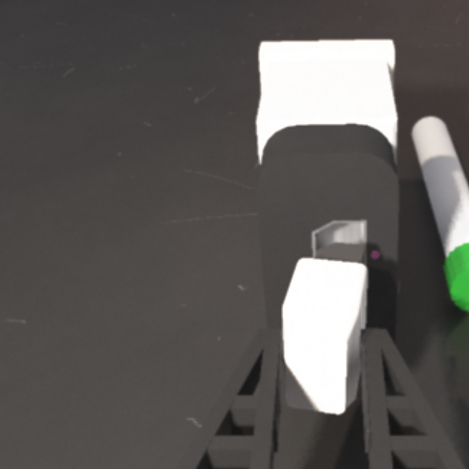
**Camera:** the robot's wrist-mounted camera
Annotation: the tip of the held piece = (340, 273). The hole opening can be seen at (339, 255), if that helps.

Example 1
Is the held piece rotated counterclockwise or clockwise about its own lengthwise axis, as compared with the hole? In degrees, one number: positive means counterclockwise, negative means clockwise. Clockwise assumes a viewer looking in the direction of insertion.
-2
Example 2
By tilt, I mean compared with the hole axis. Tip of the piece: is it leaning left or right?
Right.
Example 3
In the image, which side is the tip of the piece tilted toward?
Right
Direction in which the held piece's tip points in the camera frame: [0.15, -0.47, 0.87]
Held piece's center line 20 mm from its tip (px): (326, 328)
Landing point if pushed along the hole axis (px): (339, 255)
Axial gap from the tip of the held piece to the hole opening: 7.6 mm
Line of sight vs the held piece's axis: 36°
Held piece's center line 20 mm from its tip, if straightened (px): (341, 329)
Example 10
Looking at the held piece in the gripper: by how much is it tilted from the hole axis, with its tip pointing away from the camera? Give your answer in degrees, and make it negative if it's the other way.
1
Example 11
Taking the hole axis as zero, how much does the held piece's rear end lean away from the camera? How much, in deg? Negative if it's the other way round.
-1
